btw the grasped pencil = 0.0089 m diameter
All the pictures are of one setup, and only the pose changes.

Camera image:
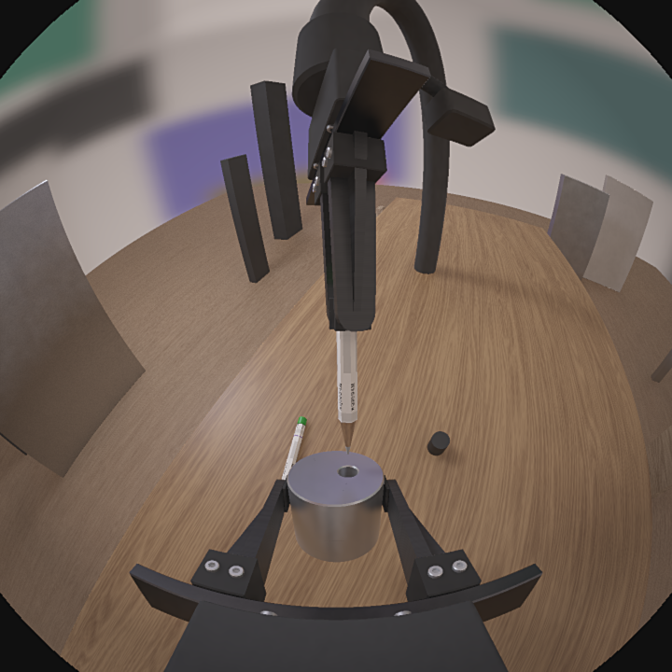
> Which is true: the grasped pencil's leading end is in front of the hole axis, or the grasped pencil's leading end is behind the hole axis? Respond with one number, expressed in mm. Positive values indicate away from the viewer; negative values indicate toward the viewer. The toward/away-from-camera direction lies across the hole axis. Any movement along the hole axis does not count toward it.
0.0
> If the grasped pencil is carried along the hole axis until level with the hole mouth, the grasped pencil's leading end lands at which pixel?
[348, 471]
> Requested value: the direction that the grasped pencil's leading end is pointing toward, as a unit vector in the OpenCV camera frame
[0.02, 0.99, 0.10]

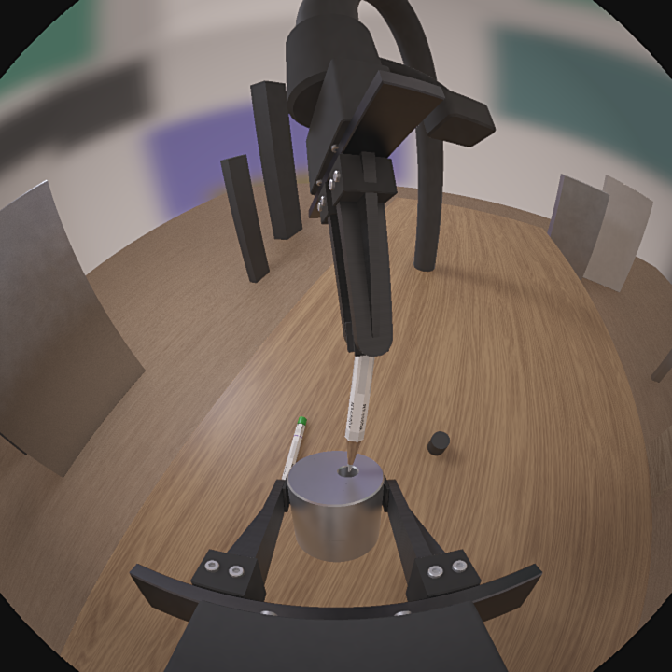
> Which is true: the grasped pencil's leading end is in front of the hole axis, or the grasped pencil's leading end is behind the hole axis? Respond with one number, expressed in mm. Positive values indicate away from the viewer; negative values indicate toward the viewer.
-1.9
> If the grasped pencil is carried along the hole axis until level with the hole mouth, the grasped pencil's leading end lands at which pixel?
[349, 473]
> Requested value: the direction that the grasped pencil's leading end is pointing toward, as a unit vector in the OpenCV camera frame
[-0.11, 0.99, 0.04]

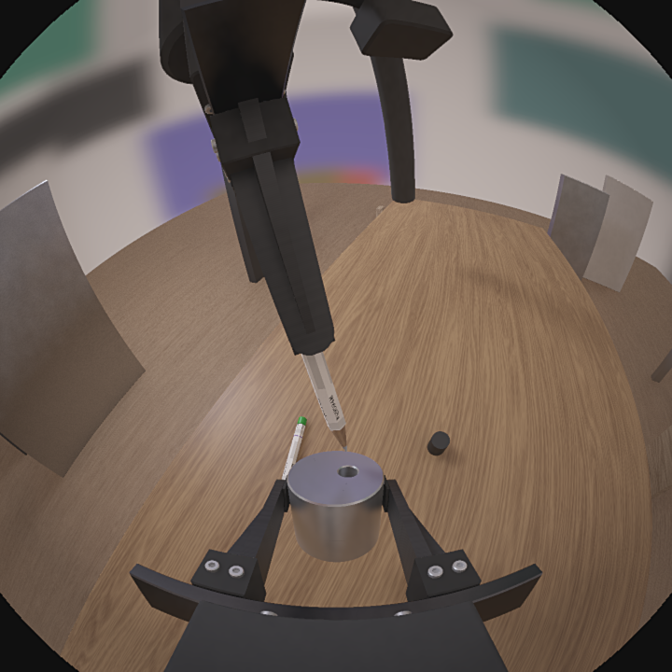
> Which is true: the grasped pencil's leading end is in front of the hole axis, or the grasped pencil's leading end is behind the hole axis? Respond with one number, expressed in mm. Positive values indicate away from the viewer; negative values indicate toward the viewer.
2.2
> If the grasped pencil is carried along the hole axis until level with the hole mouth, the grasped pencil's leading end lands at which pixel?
[346, 468]
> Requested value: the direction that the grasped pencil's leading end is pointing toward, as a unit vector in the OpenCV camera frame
[0.25, 0.89, 0.38]

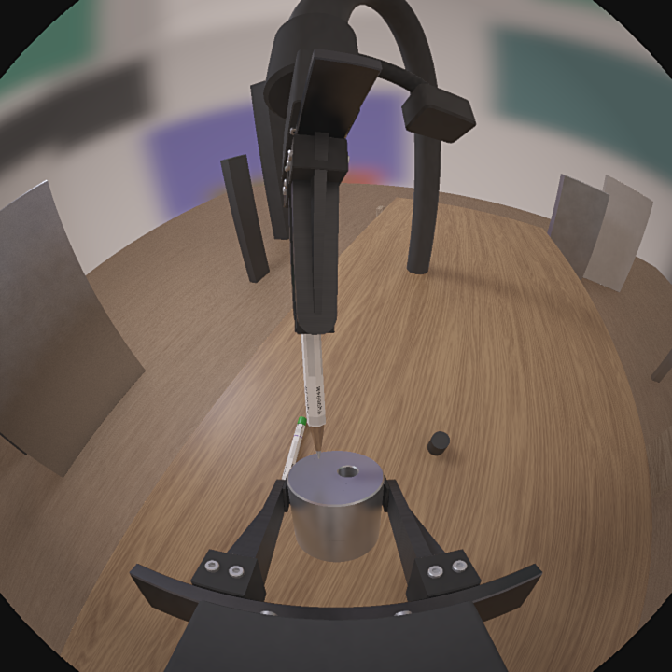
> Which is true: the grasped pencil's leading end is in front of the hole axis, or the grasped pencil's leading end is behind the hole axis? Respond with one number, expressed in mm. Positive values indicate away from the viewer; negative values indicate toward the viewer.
-2.1
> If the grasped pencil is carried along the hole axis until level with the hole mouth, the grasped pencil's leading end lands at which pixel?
[320, 474]
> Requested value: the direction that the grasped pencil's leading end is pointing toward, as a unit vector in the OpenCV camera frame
[0.04, 1.00, 0.08]

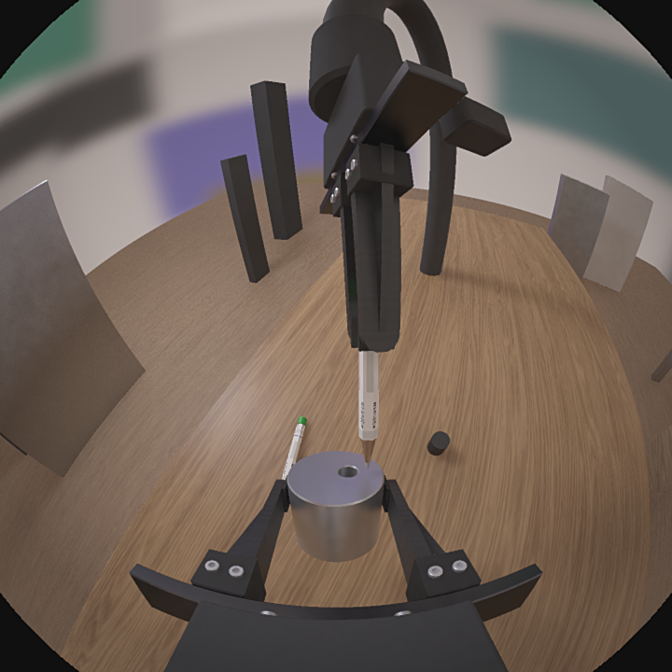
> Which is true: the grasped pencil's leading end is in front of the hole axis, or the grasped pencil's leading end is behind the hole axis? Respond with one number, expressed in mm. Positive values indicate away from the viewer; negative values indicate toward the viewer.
-2.0
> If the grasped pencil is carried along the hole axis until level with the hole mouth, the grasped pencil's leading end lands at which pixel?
[367, 473]
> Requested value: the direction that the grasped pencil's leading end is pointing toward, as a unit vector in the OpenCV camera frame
[0.02, 0.99, 0.10]

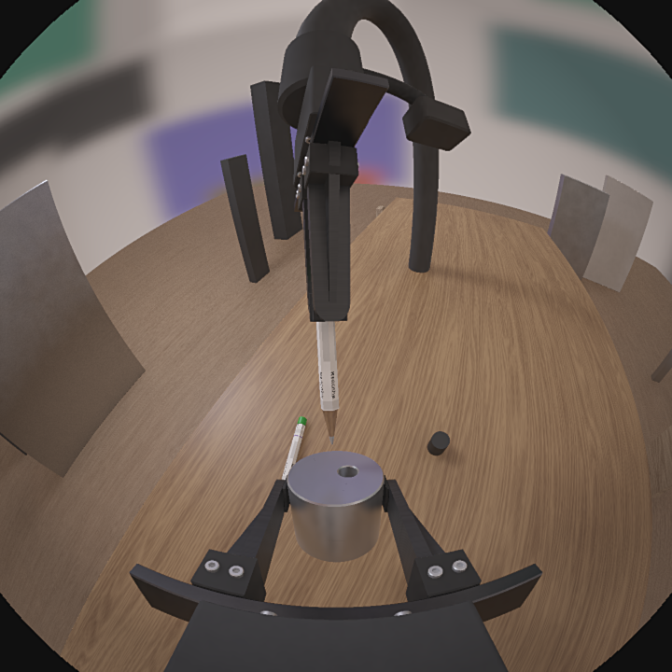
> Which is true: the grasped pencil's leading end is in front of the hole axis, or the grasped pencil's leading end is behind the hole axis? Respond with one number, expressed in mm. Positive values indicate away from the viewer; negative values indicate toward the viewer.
3.9
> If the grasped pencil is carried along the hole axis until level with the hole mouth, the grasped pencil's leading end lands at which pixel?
[332, 467]
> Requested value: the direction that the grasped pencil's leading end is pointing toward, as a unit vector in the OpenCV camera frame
[0.05, 1.00, 0.02]

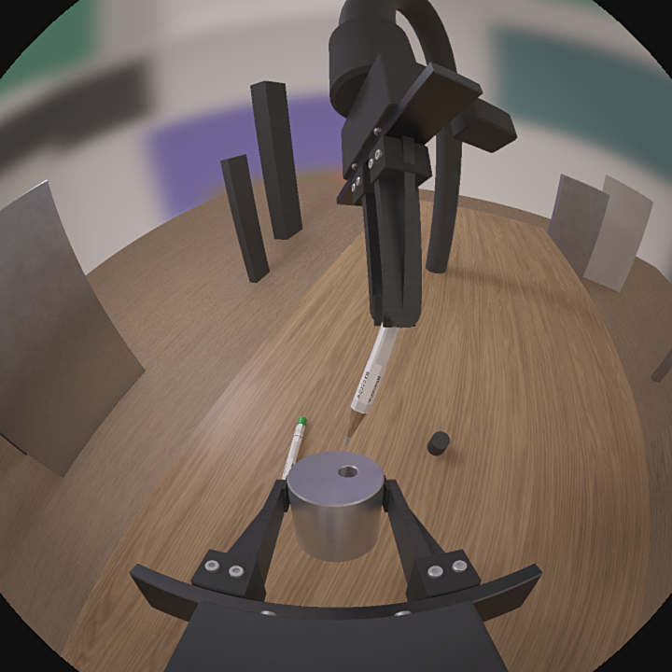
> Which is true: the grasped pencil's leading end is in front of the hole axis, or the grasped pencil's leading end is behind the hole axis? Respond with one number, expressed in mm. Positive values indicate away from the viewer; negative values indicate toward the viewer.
-0.4
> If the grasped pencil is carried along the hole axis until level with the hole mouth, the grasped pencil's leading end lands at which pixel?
[345, 471]
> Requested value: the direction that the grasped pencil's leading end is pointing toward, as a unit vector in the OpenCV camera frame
[-0.34, 0.94, 0.04]

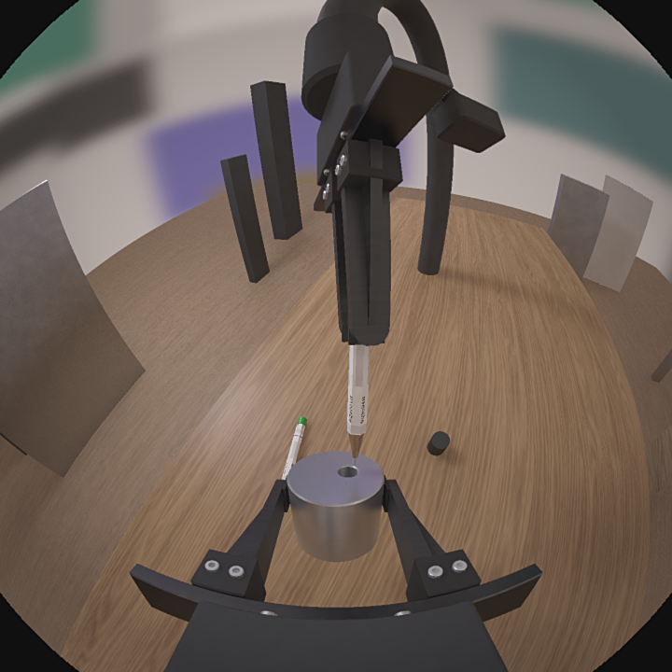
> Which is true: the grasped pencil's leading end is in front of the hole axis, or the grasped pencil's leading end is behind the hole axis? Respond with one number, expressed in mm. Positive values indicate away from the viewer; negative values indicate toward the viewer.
-1.7
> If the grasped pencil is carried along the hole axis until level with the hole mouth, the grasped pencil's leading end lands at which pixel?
[354, 473]
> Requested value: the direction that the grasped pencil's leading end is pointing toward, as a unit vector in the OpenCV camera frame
[-0.02, 0.99, 0.10]
